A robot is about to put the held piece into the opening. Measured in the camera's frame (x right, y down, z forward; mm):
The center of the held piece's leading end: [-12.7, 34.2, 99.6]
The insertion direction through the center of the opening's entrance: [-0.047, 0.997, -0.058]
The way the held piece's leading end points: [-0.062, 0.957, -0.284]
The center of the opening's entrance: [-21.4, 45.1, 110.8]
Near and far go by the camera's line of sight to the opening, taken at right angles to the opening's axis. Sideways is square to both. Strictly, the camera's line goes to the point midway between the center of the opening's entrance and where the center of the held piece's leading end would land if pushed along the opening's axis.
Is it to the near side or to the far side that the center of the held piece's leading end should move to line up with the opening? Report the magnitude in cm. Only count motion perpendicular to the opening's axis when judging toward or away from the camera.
Far side, 1.3 cm
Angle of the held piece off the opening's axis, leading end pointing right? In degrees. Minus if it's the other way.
-3
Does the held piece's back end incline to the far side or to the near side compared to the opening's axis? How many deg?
Far side, 13°
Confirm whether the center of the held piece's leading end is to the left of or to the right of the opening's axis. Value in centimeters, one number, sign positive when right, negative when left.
0.6
